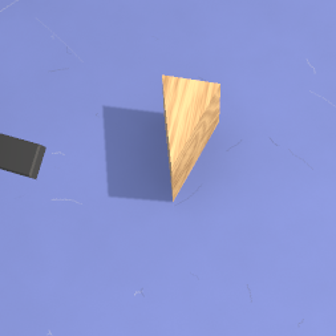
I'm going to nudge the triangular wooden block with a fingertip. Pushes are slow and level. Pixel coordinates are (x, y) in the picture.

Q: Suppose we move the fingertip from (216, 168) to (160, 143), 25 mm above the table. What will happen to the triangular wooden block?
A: It slides, and turns clockwise by about 45° (seen from above).
